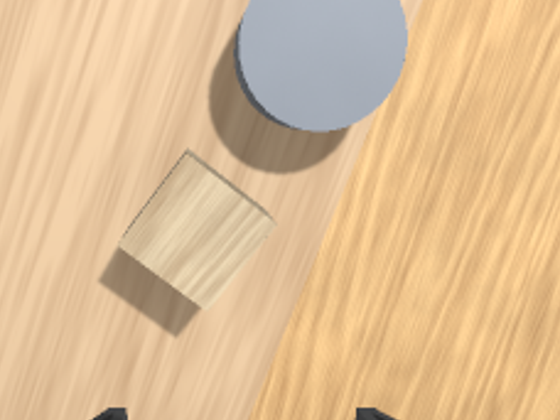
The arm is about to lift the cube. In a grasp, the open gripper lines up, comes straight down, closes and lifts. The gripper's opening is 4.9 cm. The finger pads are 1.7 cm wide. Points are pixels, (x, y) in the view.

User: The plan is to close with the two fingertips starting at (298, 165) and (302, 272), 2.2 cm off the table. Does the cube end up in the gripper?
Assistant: No.
